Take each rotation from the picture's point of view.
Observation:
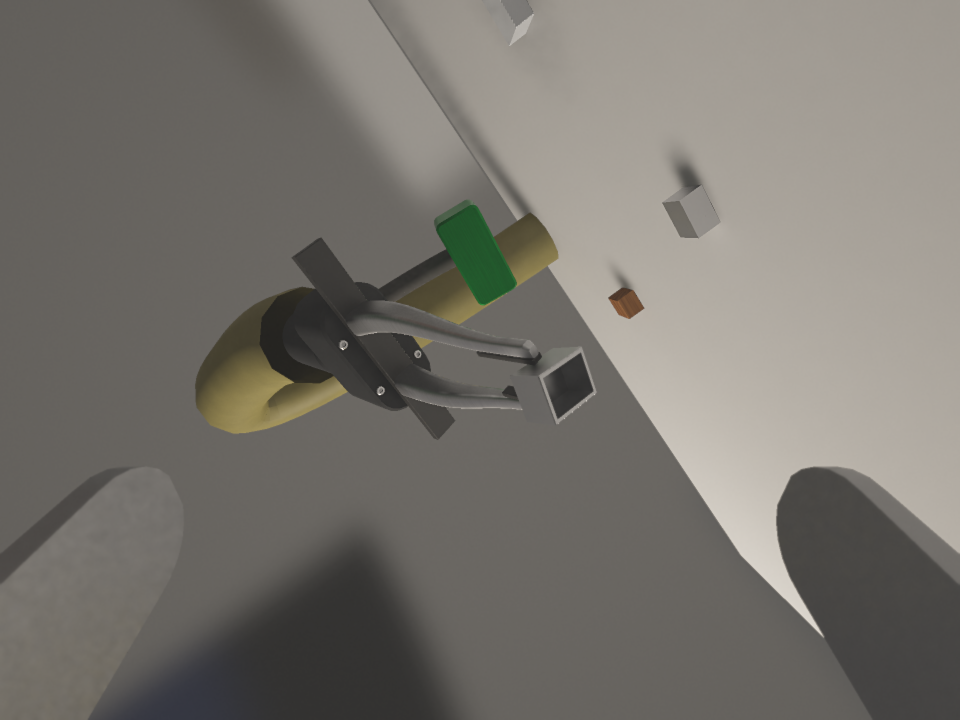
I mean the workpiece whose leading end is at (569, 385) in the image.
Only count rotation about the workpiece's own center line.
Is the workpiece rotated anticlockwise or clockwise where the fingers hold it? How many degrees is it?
Clockwise, 17°

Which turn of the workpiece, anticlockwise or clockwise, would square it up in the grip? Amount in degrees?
Anticlockwise, 17°
